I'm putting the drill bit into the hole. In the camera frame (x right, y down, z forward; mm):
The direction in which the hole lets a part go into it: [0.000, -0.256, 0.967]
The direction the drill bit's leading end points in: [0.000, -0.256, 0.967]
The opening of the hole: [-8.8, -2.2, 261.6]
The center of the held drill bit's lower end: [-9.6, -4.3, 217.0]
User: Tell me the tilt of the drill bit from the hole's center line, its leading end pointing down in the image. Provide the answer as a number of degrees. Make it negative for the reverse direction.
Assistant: 0

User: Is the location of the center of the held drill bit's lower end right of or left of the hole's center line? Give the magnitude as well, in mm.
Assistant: Left, 0.8 mm

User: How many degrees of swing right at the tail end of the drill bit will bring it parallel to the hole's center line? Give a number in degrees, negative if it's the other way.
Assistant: 0

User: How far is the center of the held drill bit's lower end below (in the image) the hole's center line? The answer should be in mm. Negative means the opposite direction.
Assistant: -13.4
